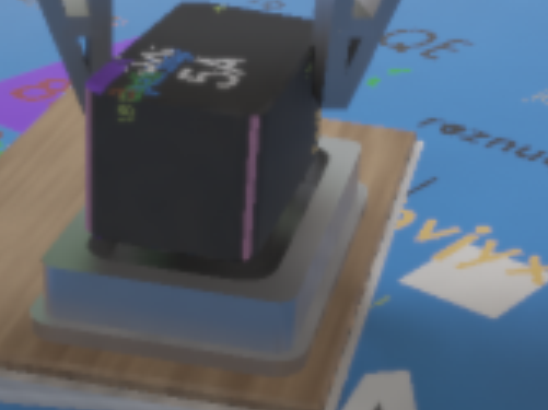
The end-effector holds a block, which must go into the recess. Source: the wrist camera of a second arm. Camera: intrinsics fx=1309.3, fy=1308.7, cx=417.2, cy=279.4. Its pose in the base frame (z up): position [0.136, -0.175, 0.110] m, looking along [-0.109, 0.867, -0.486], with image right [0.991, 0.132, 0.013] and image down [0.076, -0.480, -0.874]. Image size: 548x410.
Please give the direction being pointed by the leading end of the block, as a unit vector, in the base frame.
[-0.10, -0.04, -0.99]
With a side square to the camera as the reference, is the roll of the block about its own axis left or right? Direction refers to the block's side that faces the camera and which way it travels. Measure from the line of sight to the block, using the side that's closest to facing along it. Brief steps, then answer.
Across its leading end, its midline runs from [136, 176] to [286, 202]
Square to the camera, that would run from [131, 185] to [289, 194]
So it's rolled about 15° left
Answer: Left
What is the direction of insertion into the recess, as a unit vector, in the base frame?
[-0.09, 0.00, -1.00]
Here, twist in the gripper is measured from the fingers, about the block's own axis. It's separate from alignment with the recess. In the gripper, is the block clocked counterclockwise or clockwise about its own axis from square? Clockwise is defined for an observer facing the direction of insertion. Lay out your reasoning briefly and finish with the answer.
Across its leading end, its midline runs from [136, 176] to [286, 202]
Square in the fingers, that would run from [132, 191] to [287, 188]
So it's rolled about 26° clockwise
Answer: Clockwise
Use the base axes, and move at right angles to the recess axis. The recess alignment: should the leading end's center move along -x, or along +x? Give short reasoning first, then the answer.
Move right ≈ 1.3 mm, along [0.96, 0.25, -0.09]
Move farther from the camera ≈ -0.3 mm, along [-0.25, 0.97, 0.02]
x: 1.3 × 0.96 + -0.3 × -0.25 = 1.3 mm
Answer: +x
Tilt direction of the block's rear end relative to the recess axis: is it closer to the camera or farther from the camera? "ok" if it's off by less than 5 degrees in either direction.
ok
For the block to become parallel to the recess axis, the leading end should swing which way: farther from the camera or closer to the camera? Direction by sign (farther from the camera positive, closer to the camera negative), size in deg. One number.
2
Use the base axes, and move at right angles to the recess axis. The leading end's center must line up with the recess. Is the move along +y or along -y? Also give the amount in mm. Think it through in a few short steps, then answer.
Move right ≈ 1.3 mm, along [0.96, 0.25, -0.09]
Move farther from the camera ≈ -0.3 mm, along [-0.25, 0.97, 0.02]
y: 1.3 × 0.25 + -0.3 × 0.97 = 0.0 mm
Answer: 0.0 mm
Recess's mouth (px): [218, 196]
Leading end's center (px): [211, 189]
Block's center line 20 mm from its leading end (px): [216, 73]
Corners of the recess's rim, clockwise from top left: [177, 124], [335, 148], [270, 285], [75, 255]
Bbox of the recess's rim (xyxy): [75, 124, 335, 285]
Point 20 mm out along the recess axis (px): [222, 82]
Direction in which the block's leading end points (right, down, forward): [-0.12, 0.88, 0.46]
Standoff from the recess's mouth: 1.1 mm
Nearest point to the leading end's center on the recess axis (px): [218, 190]
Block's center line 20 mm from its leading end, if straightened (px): [214, 74]
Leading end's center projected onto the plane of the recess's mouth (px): [211, 195]
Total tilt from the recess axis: 2 degrees
